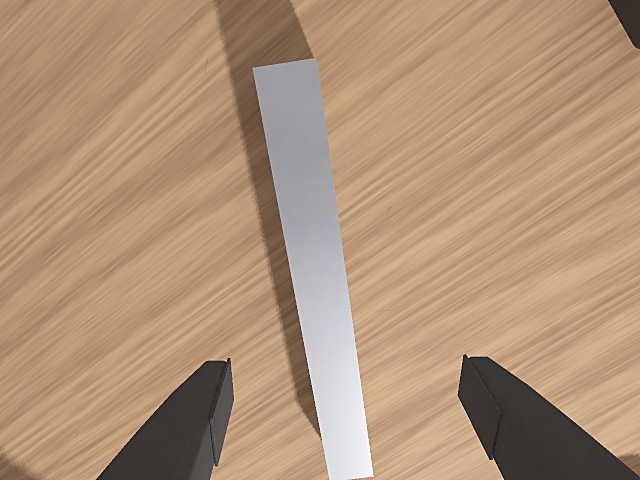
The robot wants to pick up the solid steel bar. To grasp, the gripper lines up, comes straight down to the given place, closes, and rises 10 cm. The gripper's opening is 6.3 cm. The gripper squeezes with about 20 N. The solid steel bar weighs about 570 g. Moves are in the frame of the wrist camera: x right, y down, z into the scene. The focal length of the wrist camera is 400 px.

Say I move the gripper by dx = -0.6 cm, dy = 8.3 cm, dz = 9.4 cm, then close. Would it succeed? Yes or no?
No

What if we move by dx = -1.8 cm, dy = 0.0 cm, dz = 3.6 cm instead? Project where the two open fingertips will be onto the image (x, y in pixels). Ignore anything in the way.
[203, 344] and [376, 342]

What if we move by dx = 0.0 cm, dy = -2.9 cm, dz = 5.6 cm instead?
[261, 261] and [413, 260]

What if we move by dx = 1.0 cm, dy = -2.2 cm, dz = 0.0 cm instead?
[270, 299] and [497, 297]

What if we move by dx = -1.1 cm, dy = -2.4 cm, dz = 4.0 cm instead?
[226, 278] and [394, 276]

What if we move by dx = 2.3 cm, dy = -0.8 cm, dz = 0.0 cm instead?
[316, 348] and [543, 345]

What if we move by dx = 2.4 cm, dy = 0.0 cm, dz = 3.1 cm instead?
[320, 348] and [497, 345]

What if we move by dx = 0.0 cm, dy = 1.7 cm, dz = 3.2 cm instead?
[252, 396] and [428, 392]
